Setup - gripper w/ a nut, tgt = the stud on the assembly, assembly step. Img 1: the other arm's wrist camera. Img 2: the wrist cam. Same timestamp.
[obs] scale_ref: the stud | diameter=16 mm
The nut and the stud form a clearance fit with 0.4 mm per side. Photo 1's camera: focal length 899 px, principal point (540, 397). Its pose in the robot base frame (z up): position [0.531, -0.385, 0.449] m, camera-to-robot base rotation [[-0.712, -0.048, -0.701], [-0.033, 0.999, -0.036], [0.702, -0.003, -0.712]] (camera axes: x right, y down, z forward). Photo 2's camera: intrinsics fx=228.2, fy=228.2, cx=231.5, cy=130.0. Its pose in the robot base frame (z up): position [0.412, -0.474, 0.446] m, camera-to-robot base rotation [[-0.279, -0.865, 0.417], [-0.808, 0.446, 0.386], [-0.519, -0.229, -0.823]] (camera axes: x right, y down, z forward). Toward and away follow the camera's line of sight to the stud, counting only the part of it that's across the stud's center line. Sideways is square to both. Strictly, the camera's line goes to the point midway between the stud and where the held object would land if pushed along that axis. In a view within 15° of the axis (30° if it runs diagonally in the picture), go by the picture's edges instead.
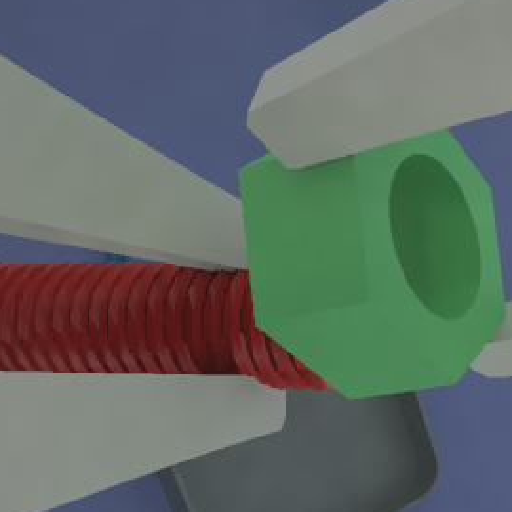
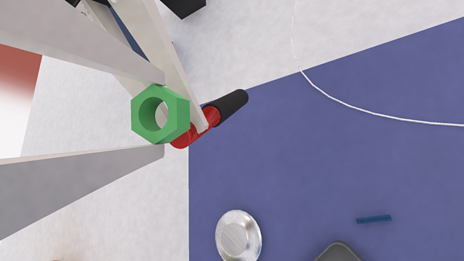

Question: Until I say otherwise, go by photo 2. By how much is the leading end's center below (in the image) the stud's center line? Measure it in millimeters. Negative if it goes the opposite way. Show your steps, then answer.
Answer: Leading end at (168, 115), stud at (177, 136)
Gap along the axis ≈ 4.2 mm
Pushed straight on, it lands at (172, 113)
Its miss has a component of 22.6 px up in the image
Scale that way ≈ 1.79 px/mm
Offset = 22.6 / 1.79 = 12.6 mm
Final answer: -12.6
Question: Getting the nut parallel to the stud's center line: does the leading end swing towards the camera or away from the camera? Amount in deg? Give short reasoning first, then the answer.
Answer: Leading end at (168, 115)
10 mm back along its center line: (157, 114)
If it were straight, that would be at (157, 120)
The difference has a component of 2.0 px towards the camera
At about 1.66 px/mm, that's 2.0 / 1.66 = 1.2 mm
Its rear end leans asin(1.2 / 10) = 7° that way, so its leading end points away from the camera
Final answer: 7 degrees towards
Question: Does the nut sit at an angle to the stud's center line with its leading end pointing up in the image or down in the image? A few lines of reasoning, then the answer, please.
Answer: Leading end at (168, 115)
10 mm back along its center line: (157, 114)
If it were straight, that would be at (157, 120)
The difference has a component of 5.1 px up in the image
At about 2.04 px/mm, that's 5.1 / 2.04 = 2.5 mm
Its rear end leans asin(2.5 / 10) = 14° that way, so its leading end points down in the image
Final answer: Down
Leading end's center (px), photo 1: (331, 263)
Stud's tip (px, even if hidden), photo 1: (341, 325)
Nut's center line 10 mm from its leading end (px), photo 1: (408, 244)
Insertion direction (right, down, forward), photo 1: [-0.98, -0.02, 0.21]
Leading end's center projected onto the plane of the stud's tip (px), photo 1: (295, 263)
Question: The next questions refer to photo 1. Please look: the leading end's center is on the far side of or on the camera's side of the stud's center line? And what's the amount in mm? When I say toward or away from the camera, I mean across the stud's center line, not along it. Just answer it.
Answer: 11.4 mm to the camera's side
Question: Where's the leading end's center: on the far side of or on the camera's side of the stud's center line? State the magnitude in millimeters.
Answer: 11.4 mm to the camera's side
